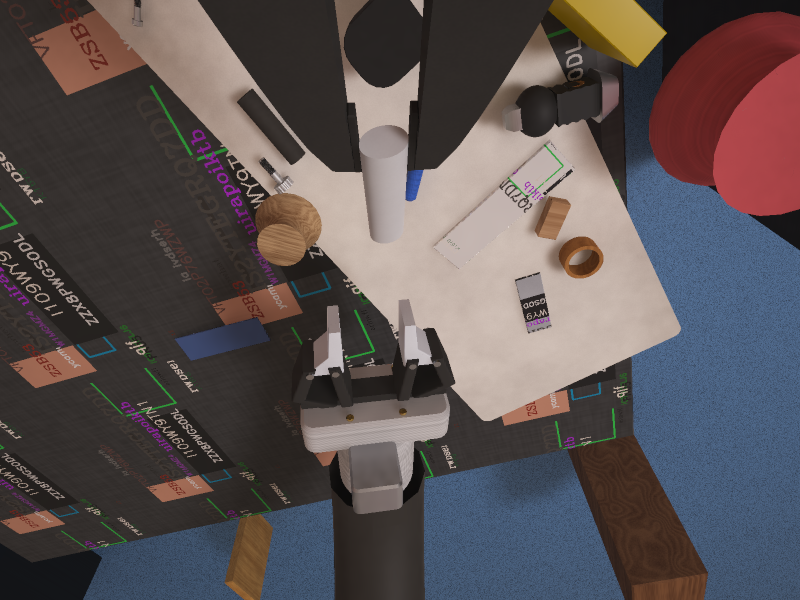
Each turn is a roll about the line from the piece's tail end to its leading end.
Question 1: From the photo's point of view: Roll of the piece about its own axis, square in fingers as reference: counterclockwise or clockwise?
Counterclockwise
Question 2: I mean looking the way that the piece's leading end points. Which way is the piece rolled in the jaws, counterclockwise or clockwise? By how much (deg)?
Counterclockwise, 14°
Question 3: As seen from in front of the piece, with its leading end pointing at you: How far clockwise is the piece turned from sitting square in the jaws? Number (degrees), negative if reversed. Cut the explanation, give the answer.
14
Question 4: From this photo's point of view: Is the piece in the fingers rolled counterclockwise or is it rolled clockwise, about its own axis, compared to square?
Counterclockwise
